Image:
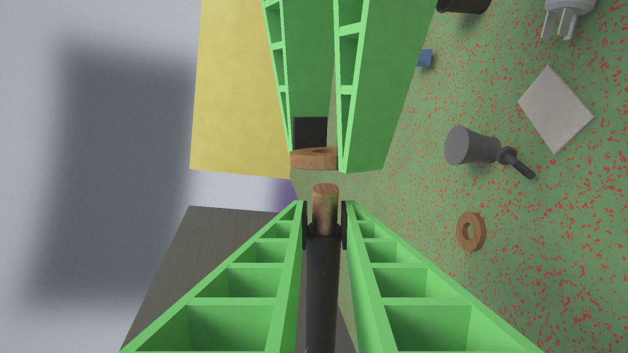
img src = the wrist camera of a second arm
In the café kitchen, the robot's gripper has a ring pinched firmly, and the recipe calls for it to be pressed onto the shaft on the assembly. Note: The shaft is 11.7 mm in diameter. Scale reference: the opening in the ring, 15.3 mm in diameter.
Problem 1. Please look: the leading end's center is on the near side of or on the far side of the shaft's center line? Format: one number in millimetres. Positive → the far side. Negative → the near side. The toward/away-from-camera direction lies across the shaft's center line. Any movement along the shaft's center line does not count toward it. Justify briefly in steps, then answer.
Leading end at (330, 163), shaft at (325, 188)
Gap along the axis ≈ 13.1 mm
Pushed straight on, it lands at (329, 191)
Its miss has a component of 2.5 px to the near side
Scale that way ≈ 1.05 px/mm
Offset = 2.5 / 1.05 = 2.4 mm
Answer: -2.4

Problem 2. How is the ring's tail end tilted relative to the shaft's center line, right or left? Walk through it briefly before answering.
Leading end at (330, 163)
10 mm back along its center line: (329, 140)
If it were straight, that would be at (331, 141)
The difference has a component of 1.6 px left
At about 2.42 px/mm, that's 1.6 / 2.42 = 0.7 mm
Its tail end leans asin(0.7 / 10) = 4° that way, so its leading end points right
Answer: left

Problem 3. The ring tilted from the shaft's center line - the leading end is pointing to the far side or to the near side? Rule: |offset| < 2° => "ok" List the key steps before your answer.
Leading end at (330, 163)
10 mm back along its center line: (329, 140)
If it were straight, that would be at (331, 141)
The difference has a component of 2.0 px to the far side
At about 0.8 px/mm, that's 2.0 / 0.8 = 2.5 mm
Its tail end leans asin(2.5 / 10) = 14° that way, so its leading end points to the near side
Answer: near side
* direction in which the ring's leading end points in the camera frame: [0.04, 0.99, 0.17]
